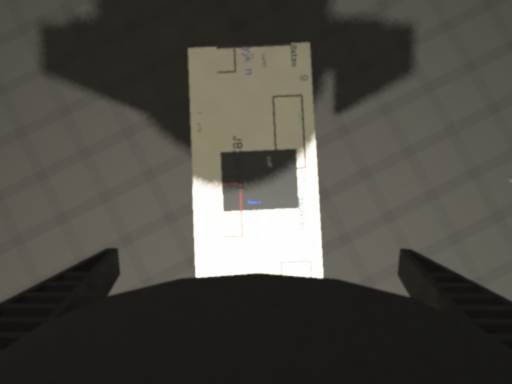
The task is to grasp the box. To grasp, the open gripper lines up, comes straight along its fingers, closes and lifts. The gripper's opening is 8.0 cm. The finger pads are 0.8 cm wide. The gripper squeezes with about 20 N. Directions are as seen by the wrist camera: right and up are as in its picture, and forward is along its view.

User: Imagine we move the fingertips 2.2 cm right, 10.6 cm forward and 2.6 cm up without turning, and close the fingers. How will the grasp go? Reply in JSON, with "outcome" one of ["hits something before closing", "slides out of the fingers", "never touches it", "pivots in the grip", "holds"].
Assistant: {"outcome": "hits something before closing"}

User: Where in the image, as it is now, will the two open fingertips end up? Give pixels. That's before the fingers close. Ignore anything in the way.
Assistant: [223, 179] and [376, 179]

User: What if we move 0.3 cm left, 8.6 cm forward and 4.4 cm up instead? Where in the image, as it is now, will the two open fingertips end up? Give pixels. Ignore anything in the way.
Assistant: [167, 141] and [335, 141]

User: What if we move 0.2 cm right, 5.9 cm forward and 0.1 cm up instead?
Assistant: [167, 236] and [358, 236]

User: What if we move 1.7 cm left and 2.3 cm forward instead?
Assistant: [87, 250] and [325, 251]

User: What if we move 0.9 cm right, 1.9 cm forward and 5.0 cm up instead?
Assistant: [164, 101] and [407, 101]

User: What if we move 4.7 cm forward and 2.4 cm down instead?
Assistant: [155, 303] and [360, 304]

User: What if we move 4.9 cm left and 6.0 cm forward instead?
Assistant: [47, 239] and [237, 239]
